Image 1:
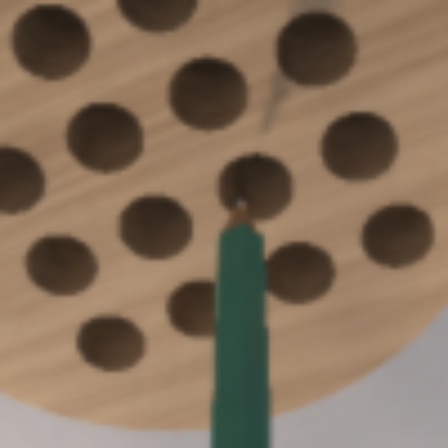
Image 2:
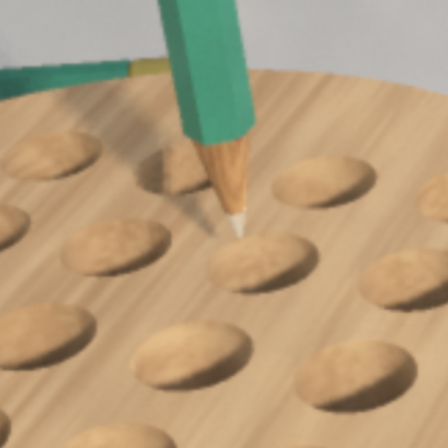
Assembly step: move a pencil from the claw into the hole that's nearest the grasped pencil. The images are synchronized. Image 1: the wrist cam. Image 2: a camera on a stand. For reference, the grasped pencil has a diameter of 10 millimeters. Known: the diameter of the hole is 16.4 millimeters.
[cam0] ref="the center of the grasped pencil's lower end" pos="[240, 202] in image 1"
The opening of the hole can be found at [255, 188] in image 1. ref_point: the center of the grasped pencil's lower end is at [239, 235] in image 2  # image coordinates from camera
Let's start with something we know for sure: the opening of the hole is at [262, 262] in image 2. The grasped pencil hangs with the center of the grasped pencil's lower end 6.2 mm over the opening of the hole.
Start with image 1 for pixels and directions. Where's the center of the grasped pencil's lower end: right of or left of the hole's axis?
left
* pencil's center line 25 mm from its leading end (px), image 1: [240, 266]
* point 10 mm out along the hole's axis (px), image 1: [256, 211]
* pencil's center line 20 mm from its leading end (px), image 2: [216, 110]
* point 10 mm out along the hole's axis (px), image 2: [252, 203]
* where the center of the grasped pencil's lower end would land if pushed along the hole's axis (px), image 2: [246, 272]
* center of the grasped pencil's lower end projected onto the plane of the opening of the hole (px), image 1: [240, 188]
